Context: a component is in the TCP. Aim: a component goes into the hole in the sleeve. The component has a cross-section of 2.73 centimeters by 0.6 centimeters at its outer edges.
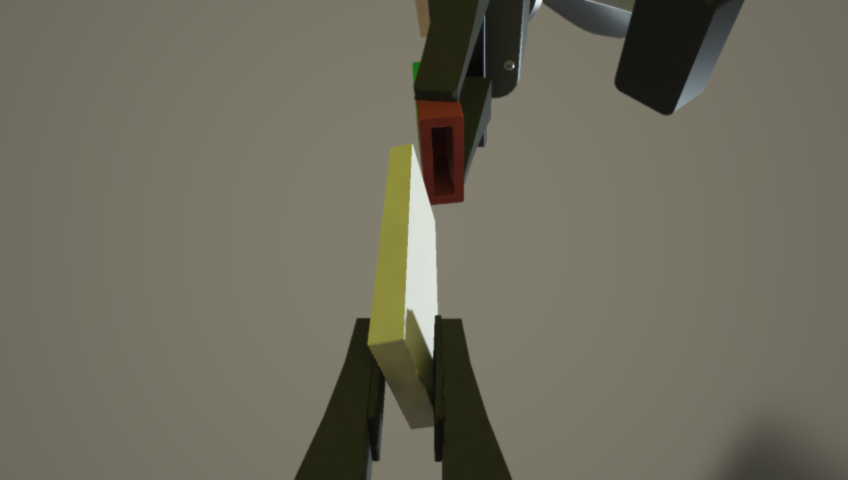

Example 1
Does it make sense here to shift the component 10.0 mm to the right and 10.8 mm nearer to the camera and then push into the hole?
Not yet. That move goes the wrong way. Swing the component's back end 4° to the right and 5° further from the camera, pivoting on its tip. Roll it 10° clockwise, as seen from its back end. Move the component 10.0 mm to the right and 10.8 mm further from the camera. Then guide it straight in.
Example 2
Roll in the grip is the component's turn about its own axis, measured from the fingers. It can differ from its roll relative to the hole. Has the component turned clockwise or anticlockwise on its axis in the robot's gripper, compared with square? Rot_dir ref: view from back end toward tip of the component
anticlockwise
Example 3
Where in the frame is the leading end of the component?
[414, 186]
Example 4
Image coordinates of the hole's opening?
[443, 164]
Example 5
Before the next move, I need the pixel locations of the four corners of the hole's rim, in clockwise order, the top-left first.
[431, 128], [452, 126], [454, 195], [435, 197]
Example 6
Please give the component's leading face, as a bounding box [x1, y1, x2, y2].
[390, 142, 434, 225]
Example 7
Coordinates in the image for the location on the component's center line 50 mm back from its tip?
[409, 320]
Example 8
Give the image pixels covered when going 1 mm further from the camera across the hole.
2.4
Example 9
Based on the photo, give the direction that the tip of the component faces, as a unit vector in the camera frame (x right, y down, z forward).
[0.00, -0.63, 0.77]
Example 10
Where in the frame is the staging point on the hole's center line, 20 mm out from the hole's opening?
[449, 201]
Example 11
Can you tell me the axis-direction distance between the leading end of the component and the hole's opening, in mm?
24.1 mm
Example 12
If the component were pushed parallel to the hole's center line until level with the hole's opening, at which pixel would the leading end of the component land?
[409, 141]
